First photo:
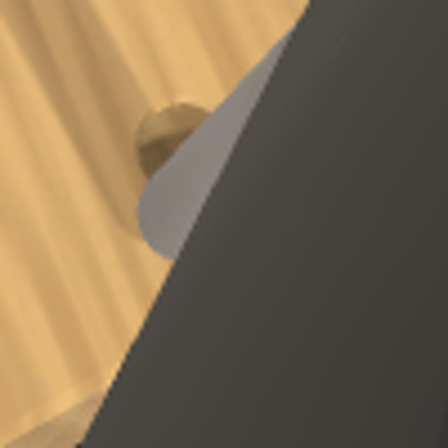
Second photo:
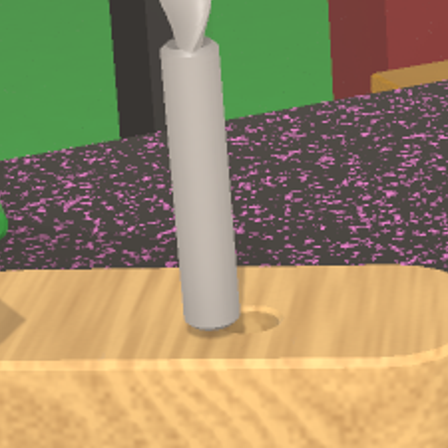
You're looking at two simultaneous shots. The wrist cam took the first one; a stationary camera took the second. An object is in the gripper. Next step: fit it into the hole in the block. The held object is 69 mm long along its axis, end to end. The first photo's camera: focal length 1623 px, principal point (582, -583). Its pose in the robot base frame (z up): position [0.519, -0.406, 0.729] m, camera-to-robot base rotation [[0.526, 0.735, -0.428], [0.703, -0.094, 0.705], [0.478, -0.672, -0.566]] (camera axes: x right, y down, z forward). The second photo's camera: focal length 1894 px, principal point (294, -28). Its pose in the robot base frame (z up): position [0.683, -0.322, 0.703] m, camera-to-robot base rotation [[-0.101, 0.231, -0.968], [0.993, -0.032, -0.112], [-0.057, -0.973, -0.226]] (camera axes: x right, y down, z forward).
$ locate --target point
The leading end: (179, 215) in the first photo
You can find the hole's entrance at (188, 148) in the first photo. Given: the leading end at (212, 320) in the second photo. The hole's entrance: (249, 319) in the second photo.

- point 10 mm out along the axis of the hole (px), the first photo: (241, 83)
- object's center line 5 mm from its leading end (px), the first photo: (206, 187)
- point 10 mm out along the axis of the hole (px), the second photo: (243, 232)
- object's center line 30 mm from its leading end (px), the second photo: (189, 52)
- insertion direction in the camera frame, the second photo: [0.06, 0.97, 0.23]
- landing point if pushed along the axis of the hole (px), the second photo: (213, 335)
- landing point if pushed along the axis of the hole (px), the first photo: (170, 225)
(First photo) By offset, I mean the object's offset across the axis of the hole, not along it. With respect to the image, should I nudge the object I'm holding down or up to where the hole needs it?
up
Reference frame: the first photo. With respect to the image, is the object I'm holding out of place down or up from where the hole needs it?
down
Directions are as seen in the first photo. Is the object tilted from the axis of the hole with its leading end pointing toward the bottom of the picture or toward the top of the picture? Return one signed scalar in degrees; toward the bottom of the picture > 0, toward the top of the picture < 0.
-2
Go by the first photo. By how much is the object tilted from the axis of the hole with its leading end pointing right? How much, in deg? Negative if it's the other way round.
-1
